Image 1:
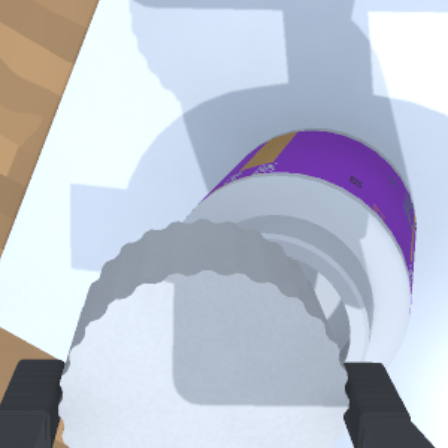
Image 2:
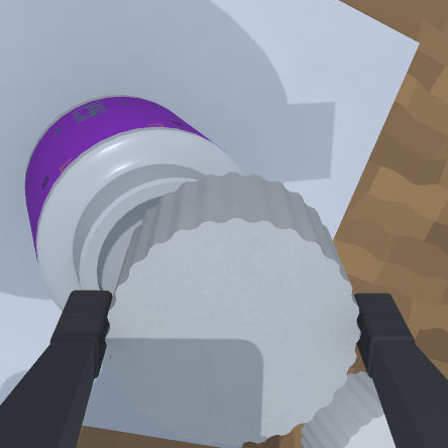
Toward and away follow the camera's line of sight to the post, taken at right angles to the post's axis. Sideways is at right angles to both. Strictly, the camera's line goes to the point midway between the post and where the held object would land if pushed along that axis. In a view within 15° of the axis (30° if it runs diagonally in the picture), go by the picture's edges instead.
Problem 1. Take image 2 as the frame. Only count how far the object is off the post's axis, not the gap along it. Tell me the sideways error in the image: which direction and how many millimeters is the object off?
Right, 11.6 mm

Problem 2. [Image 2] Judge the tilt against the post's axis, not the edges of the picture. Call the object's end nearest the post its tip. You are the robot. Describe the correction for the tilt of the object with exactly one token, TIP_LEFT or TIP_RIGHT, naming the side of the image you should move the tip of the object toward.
TIP_LEFT
